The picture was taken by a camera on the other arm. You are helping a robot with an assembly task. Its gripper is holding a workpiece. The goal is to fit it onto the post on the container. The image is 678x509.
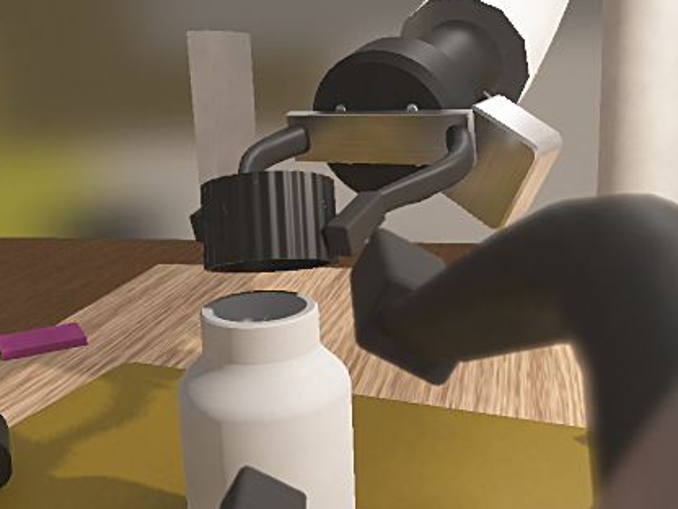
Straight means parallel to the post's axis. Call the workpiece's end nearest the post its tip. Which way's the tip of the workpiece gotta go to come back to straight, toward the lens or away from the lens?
Away

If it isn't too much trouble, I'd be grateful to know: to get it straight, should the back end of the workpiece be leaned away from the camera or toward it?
Toward

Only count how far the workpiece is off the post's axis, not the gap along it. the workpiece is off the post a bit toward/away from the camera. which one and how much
away, 10.1 mm

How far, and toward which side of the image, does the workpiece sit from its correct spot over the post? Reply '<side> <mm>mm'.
right 5.4mm

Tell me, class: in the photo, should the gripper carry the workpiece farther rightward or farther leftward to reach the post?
It should carry it farther leftward.
